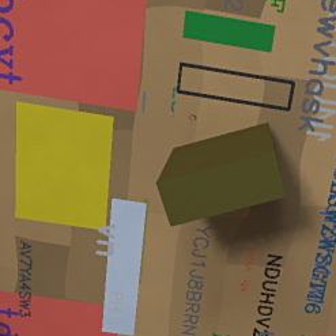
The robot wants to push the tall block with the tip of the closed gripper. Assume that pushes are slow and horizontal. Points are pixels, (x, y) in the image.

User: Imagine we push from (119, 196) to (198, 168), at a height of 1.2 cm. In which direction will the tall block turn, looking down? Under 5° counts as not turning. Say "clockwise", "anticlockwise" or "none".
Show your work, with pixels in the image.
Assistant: In the image, it goes mostly right.
The center of mass is at (223, 169). Projected to the push's height, it's at (225, 159).
The push's line passes through the center of mass.
Pushing right, through the center of mass, slides it with almost no turn.
Answer: none
